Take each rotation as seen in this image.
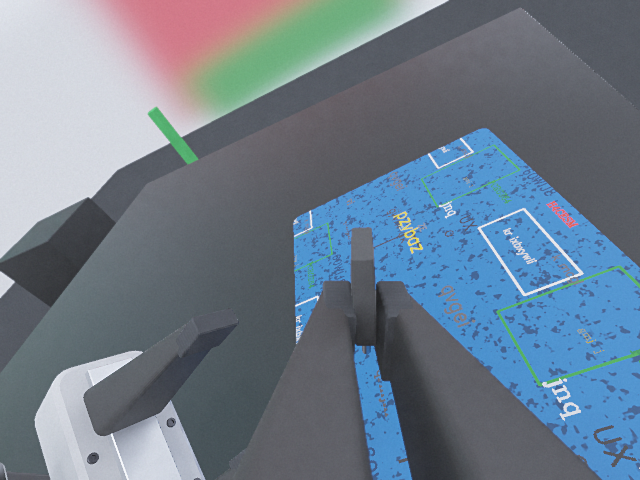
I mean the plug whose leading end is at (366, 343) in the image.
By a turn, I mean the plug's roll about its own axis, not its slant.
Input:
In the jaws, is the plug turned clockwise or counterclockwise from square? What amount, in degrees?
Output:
Clockwise, 5 deg
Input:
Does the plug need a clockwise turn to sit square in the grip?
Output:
No
